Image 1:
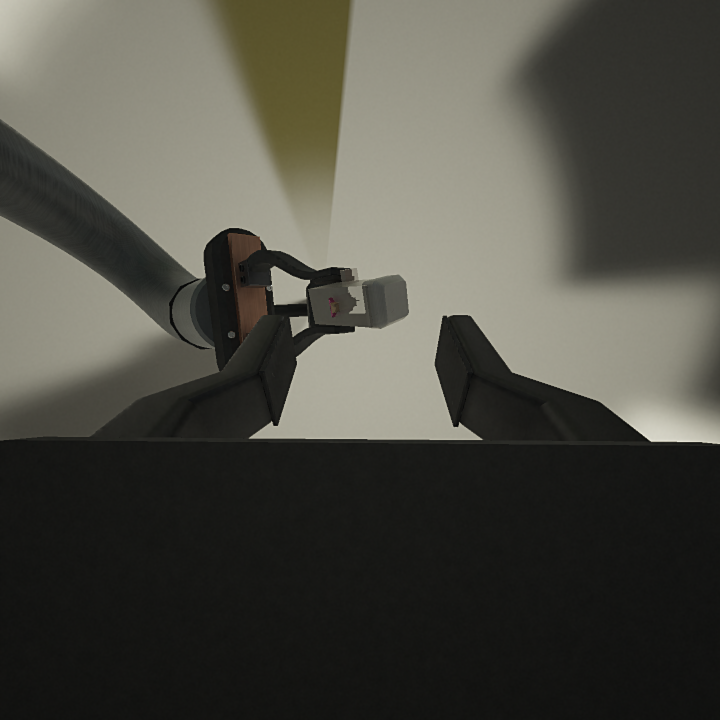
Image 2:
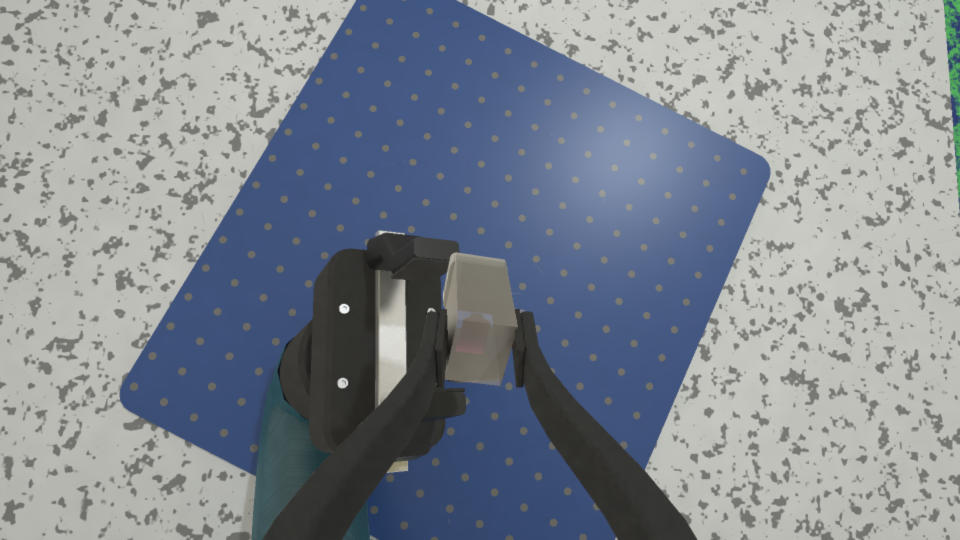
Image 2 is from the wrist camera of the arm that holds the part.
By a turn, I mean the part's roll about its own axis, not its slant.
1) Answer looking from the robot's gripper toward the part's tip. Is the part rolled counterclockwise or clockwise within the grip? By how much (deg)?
clockwise, 11°

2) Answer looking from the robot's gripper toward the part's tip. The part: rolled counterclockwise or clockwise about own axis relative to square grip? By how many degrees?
clockwise, 11°

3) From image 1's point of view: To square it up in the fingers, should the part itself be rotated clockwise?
yes

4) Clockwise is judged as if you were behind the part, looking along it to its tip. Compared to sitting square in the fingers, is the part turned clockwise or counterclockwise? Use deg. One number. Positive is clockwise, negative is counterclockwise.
11

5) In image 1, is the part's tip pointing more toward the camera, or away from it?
toward
